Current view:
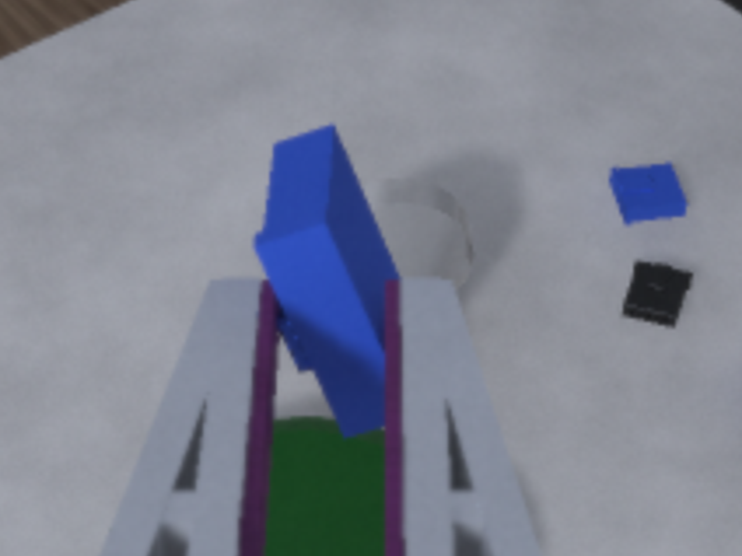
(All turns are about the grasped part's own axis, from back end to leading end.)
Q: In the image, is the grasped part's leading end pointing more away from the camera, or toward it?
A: away
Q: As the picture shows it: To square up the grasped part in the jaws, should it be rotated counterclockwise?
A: no
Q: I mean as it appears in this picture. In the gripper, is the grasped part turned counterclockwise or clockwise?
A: counterclockwise
